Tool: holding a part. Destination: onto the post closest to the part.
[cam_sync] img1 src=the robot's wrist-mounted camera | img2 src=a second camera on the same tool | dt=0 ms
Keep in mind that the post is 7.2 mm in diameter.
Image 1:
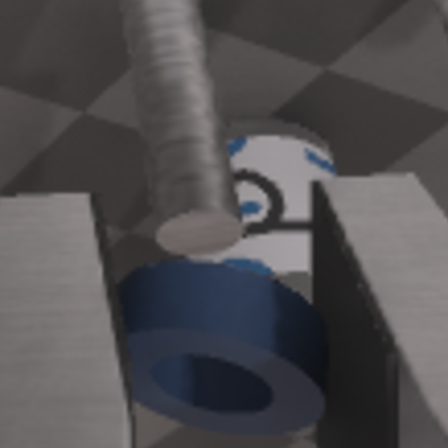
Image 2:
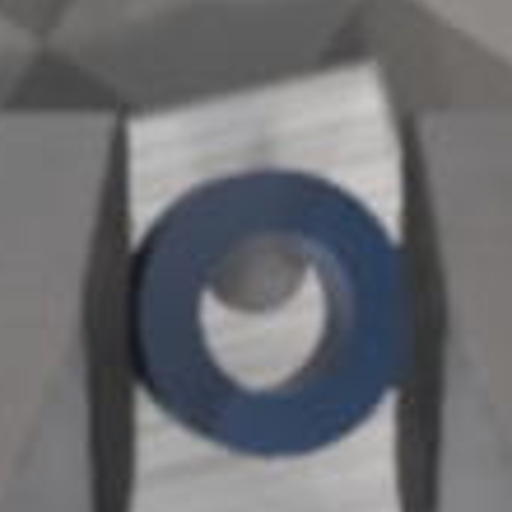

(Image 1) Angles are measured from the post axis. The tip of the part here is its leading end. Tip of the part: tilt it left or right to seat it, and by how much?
Left by 16°
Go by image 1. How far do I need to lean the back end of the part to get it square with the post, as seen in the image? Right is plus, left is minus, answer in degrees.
16°
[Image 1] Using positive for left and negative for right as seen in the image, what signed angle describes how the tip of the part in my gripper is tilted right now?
-16°
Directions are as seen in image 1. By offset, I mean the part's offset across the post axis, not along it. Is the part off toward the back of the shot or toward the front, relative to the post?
Toward the front
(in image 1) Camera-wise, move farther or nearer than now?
Farther
